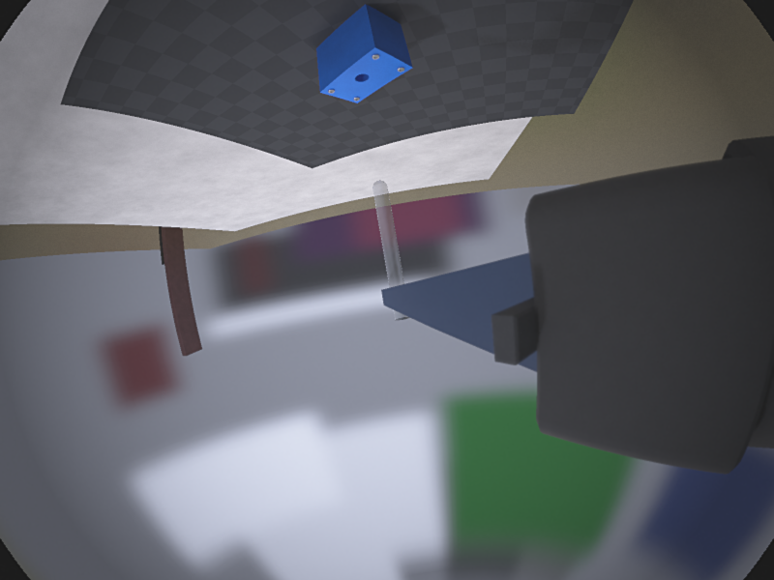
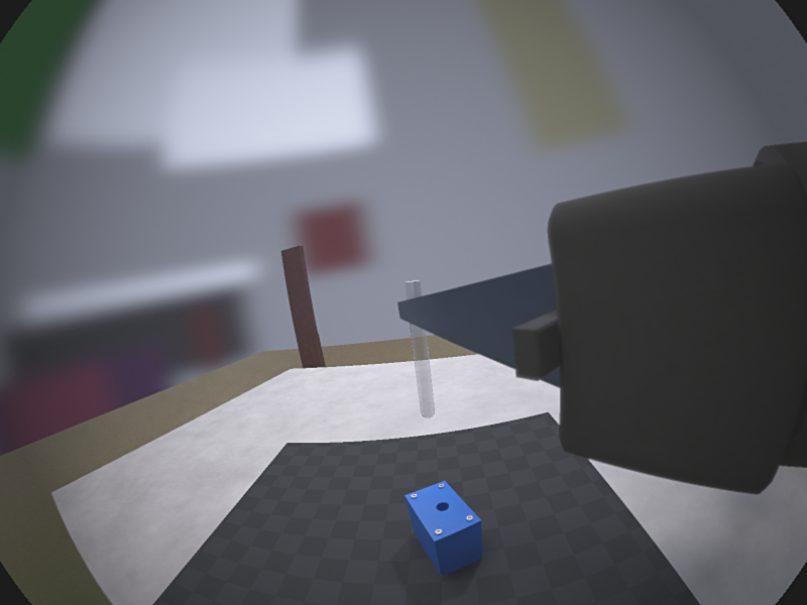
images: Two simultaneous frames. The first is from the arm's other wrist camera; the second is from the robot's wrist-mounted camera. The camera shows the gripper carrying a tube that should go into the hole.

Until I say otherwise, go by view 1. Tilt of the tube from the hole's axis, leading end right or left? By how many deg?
Left, 1°
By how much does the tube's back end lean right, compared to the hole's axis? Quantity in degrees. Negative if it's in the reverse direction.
1
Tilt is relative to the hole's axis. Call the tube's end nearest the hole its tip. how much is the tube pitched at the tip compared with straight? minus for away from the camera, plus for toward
-3°
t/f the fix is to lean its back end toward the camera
false
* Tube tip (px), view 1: (378, 181)
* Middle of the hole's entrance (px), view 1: (362, 78)
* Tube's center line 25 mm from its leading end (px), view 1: (386, 222)
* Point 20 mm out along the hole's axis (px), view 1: (365, 101)
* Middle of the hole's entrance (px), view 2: (442, 506)
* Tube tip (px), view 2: (428, 417)
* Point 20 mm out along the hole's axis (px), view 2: (439, 486)
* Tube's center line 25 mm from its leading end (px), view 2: (423, 378)
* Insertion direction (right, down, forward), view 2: [0.17, 0.98, 0.07]
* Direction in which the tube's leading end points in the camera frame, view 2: [0.13, 0.99, 0.11]
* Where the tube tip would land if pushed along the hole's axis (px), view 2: (442, 506)
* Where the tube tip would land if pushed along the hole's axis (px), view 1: (362, 78)
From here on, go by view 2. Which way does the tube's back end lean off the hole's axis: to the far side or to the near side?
Near side
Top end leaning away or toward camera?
toward
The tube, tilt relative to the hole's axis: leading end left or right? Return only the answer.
Left
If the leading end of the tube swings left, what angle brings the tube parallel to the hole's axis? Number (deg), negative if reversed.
-2
